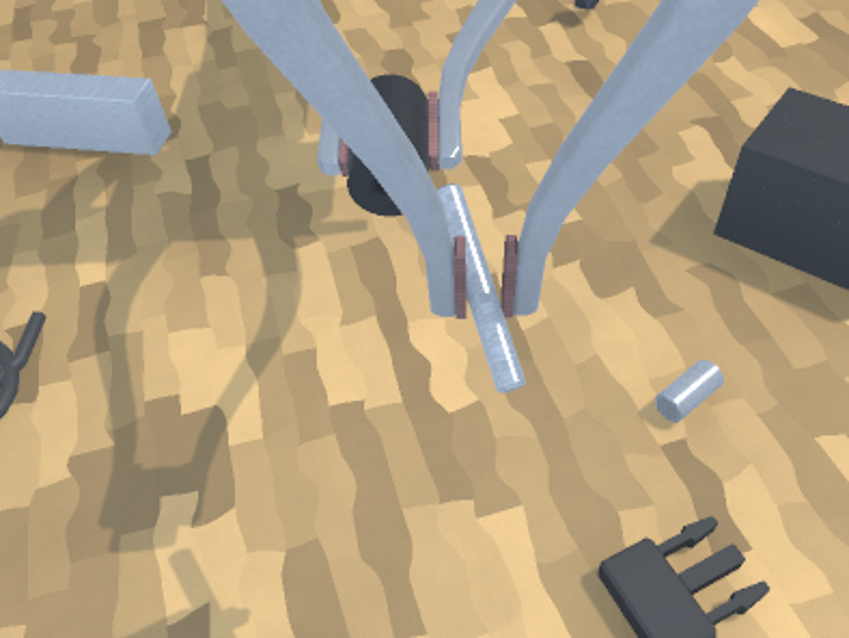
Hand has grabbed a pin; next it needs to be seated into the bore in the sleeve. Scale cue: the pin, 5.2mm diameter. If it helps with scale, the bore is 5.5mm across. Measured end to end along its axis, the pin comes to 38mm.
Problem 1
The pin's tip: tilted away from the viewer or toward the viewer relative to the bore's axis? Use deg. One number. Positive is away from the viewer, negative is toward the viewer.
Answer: -23

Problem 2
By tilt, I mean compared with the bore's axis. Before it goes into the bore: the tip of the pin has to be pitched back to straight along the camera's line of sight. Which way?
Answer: Away from the lens

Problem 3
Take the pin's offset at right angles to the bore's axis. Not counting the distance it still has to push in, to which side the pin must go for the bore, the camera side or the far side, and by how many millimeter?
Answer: To the far side, 1.2 mm.

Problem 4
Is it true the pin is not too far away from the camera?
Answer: Yes

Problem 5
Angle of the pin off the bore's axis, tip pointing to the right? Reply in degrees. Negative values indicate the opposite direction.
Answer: -17

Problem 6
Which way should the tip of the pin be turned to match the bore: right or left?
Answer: Right

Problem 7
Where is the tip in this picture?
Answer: (447, 189)

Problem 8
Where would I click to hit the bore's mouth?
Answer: (388, 186)

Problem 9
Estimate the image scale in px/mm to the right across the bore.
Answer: 5.5

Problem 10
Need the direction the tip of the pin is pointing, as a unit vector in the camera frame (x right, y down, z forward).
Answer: [-0.29, -0.93, 0.21]

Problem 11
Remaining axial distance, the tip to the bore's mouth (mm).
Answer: 1.7 mm

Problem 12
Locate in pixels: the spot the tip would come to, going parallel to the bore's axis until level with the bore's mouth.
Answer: (446, 182)
